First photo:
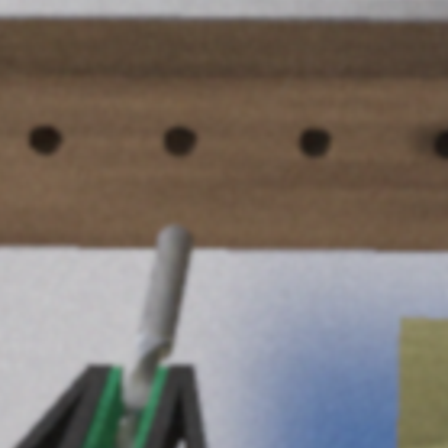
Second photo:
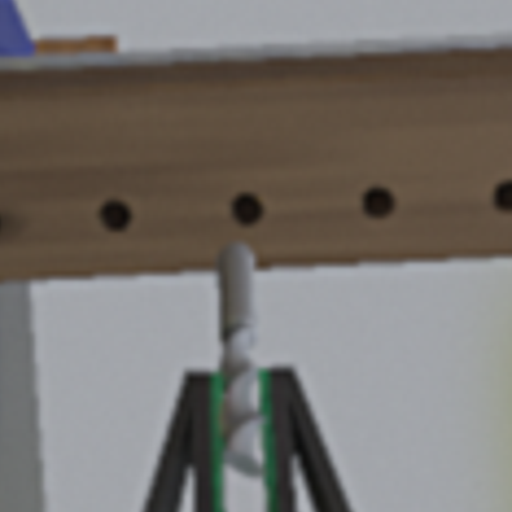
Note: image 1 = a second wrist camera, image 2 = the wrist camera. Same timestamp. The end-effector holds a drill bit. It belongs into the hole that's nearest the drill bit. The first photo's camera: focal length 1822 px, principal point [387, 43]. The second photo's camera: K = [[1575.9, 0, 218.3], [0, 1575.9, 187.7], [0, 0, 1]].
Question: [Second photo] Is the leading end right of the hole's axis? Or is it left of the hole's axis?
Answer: left
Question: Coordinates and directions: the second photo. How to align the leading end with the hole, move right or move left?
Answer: right
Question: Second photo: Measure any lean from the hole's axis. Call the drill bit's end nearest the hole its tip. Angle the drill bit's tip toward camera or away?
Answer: away
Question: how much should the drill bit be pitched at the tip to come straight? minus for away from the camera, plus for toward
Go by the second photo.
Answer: -4°
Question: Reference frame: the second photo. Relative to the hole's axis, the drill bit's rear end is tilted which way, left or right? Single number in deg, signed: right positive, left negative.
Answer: -1
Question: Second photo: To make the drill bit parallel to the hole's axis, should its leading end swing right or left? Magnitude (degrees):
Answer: 1° left
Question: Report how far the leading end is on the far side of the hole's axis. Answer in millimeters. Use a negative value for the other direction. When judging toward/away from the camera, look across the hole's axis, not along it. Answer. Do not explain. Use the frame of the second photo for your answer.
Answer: -0.3
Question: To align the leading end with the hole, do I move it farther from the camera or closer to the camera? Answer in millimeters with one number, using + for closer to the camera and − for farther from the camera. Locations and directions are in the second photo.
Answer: -0.3
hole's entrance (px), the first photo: [180, 142]
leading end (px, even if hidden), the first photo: [176, 239]
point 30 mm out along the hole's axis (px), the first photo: [150, 271]
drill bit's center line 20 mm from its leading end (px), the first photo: [157, 329]
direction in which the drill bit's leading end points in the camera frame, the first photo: [0.00, -0.40, 0.91]
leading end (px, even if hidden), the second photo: [235, 258]
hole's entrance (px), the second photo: [246, 209]
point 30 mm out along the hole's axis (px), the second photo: [255, 275]
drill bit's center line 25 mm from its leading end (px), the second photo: [238, 340]
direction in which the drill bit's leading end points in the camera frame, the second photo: [-0.01, -0.31, 0.95]
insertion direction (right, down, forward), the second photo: [-0.02, -0.25, 0.97]
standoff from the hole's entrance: 23.0 mm
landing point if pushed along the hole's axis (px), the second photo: [229, 209]
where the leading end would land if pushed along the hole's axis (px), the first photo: [197, 142]
